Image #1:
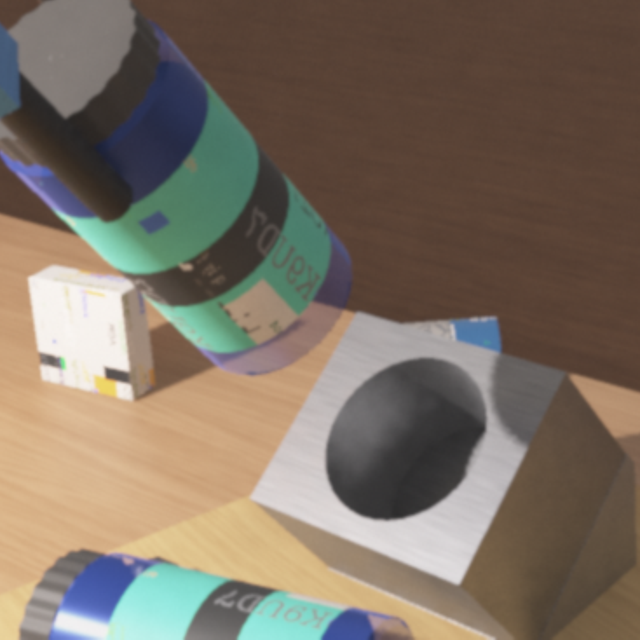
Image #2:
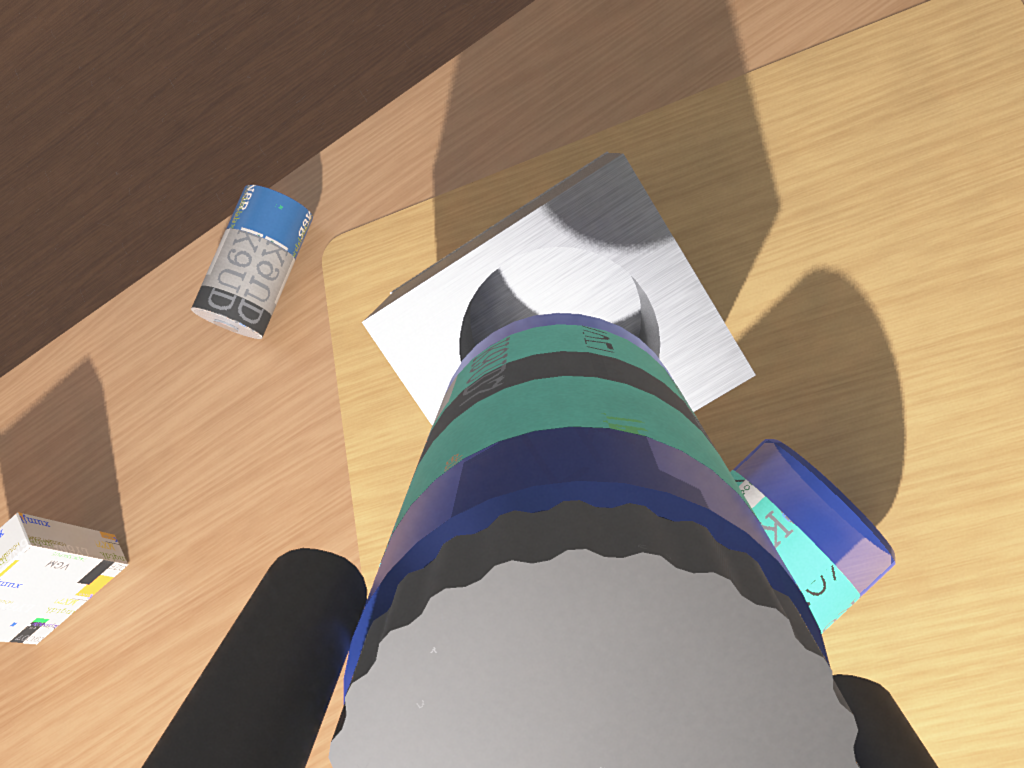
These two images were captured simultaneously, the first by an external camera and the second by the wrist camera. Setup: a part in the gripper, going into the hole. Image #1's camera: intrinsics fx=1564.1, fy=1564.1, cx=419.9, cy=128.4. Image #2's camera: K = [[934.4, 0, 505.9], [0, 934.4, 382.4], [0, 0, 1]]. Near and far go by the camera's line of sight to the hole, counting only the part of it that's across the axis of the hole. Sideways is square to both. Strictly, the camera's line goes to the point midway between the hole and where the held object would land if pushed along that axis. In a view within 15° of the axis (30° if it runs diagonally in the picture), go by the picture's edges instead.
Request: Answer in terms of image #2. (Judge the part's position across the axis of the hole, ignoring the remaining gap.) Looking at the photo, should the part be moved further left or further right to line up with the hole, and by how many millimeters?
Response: Further right, 1.9 mm

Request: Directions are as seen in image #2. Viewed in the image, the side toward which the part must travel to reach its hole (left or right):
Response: Right
